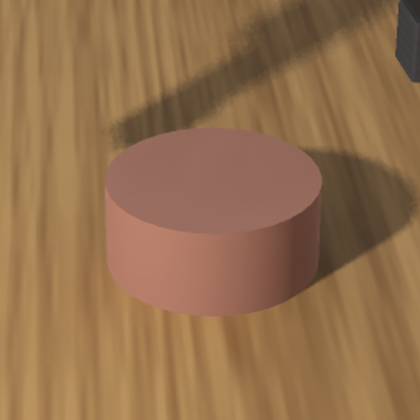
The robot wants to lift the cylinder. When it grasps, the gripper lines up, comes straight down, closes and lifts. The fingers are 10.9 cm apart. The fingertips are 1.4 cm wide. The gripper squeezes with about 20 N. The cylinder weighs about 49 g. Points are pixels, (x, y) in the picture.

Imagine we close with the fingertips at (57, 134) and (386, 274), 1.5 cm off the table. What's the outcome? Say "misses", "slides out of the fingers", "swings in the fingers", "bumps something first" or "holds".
holds
